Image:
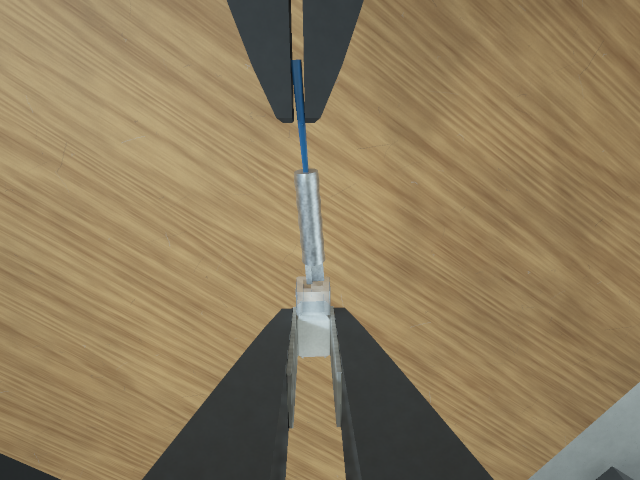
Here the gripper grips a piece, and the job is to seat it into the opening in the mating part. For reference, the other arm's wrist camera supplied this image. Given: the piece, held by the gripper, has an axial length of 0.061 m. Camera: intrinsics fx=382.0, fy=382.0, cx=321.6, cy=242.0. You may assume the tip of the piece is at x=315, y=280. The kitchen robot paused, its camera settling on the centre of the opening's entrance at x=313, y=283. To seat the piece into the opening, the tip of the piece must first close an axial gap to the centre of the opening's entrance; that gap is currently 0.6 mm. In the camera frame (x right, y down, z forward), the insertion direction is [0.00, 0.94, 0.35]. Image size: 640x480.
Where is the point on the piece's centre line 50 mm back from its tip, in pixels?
x=300, y=106

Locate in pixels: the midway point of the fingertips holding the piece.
x=299, y=122

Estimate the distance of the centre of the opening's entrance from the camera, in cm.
11.6 cm

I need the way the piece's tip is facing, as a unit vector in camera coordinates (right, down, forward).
[0.07, 0.93, 0.35]

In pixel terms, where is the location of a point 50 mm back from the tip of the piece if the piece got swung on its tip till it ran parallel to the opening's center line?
x=313, y=105

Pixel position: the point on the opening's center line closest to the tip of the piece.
x=313, y=281

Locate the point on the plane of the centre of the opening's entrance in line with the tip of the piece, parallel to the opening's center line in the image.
x=315, y=281

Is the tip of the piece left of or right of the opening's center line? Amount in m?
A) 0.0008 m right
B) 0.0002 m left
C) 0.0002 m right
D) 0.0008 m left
A

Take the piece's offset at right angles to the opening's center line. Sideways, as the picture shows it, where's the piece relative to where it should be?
Too far right

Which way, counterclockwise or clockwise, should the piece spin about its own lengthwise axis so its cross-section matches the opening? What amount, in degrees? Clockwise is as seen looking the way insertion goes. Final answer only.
0.0°

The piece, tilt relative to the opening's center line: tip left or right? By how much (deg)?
right, 4.0°

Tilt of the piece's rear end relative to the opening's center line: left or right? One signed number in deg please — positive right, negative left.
-4.0

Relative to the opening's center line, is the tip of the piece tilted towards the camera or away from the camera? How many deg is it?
towards, 0.2°

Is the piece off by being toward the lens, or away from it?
Away from the lens, 1.2 mm.
